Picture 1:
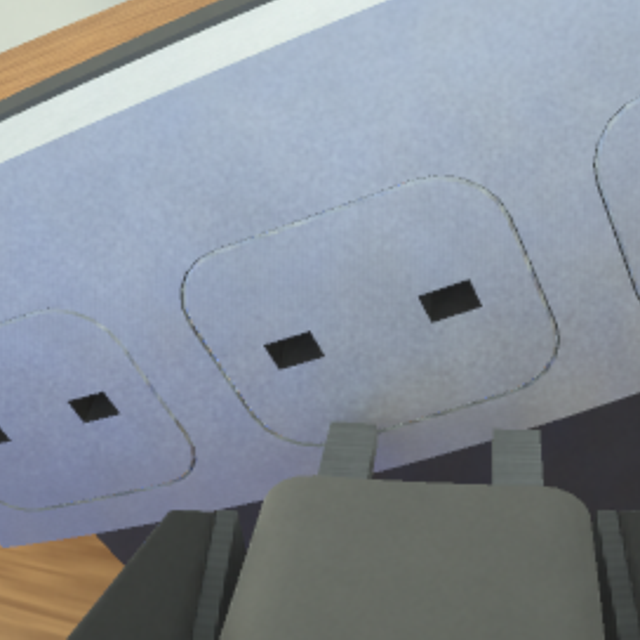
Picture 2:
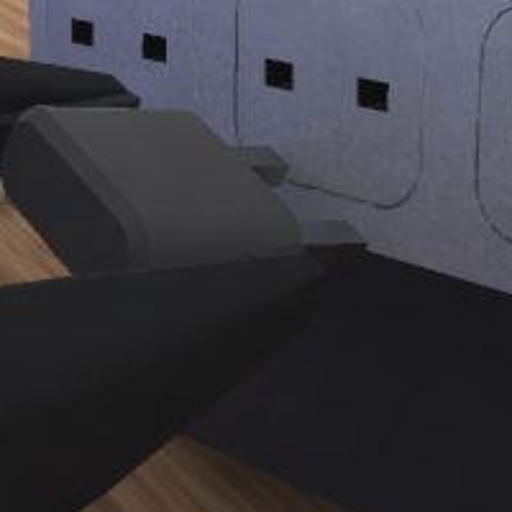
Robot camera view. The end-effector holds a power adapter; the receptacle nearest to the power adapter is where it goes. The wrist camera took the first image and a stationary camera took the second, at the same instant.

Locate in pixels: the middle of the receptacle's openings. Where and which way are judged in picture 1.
[370, 327]
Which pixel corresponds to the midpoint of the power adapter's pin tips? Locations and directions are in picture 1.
[434, 436]
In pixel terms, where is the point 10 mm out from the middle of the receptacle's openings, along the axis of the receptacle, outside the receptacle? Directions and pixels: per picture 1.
[365, 378]
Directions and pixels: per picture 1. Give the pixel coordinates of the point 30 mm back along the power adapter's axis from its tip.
[419, 598]
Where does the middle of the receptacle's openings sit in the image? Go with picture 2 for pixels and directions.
[324, 84]
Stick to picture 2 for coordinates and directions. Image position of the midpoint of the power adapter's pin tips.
[315, 202]
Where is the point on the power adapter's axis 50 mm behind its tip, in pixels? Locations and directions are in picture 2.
[61, 208]
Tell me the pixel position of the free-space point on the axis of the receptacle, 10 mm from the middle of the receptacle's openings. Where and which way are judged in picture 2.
[277, 91]
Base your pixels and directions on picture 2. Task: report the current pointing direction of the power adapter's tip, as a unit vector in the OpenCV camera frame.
[0.79, -0.01, 0.61]
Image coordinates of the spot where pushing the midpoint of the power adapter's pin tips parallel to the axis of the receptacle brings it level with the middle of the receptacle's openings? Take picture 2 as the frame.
[326, 200]
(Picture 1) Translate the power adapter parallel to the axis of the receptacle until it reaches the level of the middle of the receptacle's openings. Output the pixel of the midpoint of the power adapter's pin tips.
[434, 423]
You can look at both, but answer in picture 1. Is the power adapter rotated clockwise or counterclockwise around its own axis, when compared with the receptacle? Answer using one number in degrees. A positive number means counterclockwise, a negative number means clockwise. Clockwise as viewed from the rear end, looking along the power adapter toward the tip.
-23
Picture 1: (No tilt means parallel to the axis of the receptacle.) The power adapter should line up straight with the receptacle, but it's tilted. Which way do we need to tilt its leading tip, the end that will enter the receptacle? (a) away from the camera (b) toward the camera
b
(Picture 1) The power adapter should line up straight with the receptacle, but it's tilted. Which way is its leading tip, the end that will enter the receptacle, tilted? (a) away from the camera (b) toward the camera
a
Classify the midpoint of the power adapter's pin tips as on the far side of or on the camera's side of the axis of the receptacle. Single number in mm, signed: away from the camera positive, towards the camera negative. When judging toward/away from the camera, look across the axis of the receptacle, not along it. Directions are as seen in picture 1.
+16.8
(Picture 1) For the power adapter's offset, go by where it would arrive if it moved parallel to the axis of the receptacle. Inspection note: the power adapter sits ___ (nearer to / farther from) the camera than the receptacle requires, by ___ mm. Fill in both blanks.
Farther from, 16.8 mm
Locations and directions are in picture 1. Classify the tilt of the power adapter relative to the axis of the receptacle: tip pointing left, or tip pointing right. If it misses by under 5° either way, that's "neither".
neither
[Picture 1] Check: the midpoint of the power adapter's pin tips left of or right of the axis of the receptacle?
Right
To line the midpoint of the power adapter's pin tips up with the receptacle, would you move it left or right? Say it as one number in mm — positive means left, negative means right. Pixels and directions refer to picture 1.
+9.0
